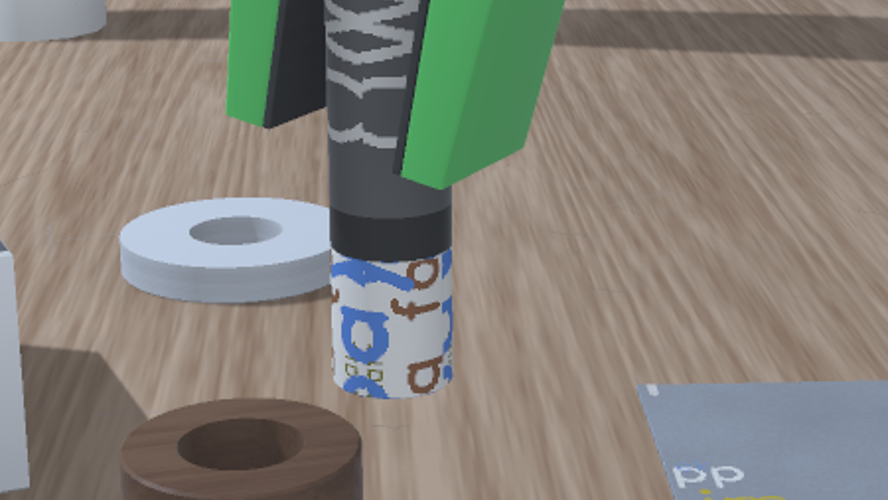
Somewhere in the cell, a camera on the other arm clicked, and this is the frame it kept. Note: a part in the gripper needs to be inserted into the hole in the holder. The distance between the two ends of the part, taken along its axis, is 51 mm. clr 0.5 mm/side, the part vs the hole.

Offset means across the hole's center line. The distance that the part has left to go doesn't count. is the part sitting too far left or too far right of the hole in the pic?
too far right
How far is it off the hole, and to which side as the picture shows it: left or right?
18 mm to the right
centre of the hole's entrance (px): (240, 443)
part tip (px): (392, 378)
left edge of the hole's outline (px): (176, 445)
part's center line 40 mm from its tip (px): (388, 50)
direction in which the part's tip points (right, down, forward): [0.01, 0.96, 0.28]
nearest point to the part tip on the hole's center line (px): (238, 384)
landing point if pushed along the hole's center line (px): (393, 437)
